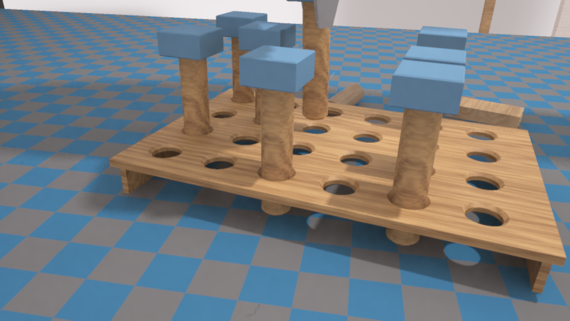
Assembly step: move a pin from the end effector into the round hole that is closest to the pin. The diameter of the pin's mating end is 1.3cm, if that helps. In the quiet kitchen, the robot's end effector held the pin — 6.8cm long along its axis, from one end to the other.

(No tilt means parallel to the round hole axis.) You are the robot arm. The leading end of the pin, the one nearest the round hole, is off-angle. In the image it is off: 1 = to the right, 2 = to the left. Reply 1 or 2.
1

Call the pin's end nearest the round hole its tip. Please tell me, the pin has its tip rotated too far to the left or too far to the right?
Too far to the right.

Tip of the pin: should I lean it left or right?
Left.
